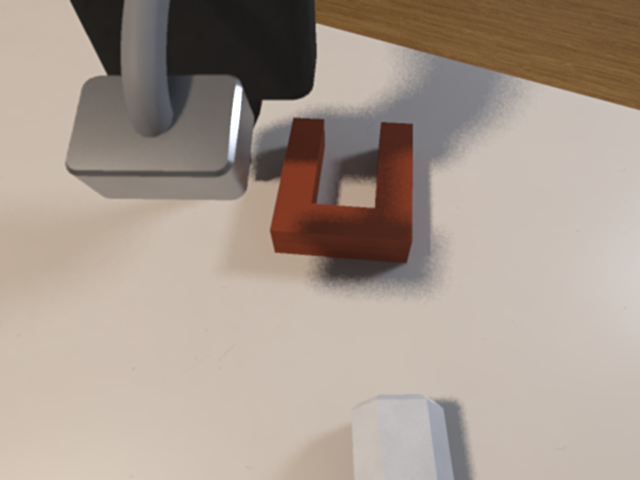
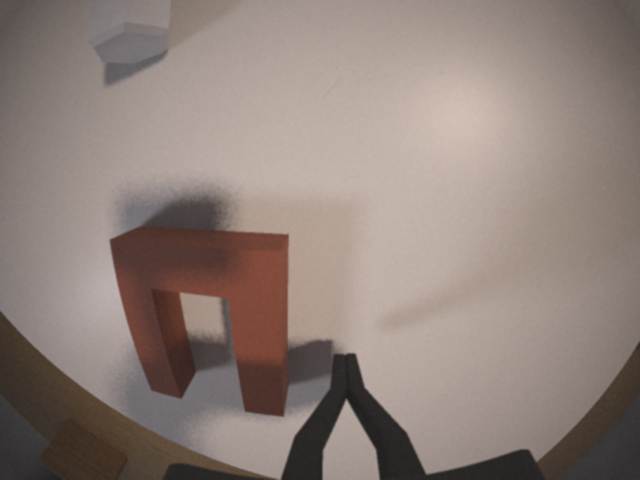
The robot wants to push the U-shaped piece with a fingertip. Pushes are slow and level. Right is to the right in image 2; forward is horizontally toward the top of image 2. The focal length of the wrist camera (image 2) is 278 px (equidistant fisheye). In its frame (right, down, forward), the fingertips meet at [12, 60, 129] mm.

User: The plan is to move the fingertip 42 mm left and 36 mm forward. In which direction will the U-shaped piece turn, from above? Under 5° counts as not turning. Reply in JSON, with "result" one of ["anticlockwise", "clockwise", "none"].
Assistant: {"result": "anticlockwise"}
